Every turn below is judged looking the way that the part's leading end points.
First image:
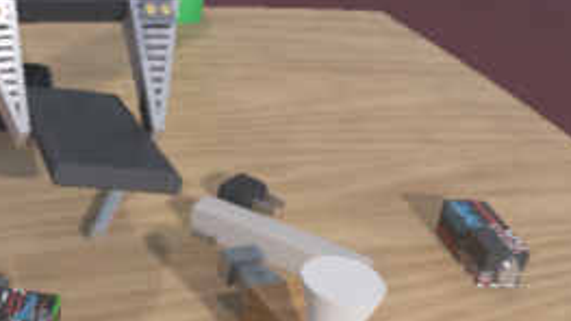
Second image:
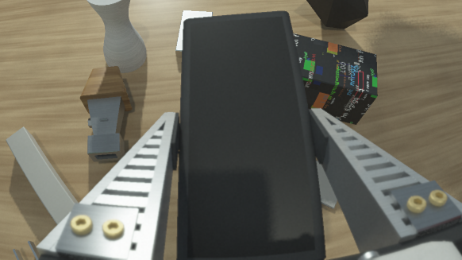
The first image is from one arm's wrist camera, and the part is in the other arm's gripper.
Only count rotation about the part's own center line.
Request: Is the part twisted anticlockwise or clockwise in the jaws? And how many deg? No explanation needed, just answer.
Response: 7 deg anticlockwise
